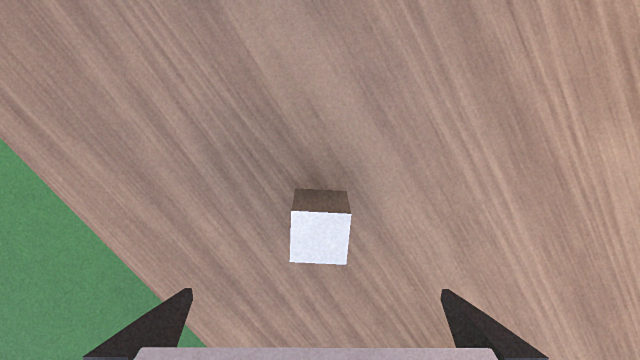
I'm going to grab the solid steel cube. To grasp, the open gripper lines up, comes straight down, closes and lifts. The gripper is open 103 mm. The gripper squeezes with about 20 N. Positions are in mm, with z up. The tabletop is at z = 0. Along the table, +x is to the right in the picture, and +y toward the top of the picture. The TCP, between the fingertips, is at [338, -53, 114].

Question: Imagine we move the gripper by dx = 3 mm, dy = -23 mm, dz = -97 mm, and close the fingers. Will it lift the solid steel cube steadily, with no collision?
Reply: Yes.

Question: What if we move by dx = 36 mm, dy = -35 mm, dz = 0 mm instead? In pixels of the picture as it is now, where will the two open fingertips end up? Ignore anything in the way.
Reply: [283, 356] and [511, 356]

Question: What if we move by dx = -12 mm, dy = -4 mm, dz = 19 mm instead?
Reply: [142, 338] and [426, 339]

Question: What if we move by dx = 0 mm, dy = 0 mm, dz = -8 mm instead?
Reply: [199, 280] and [434, 281]
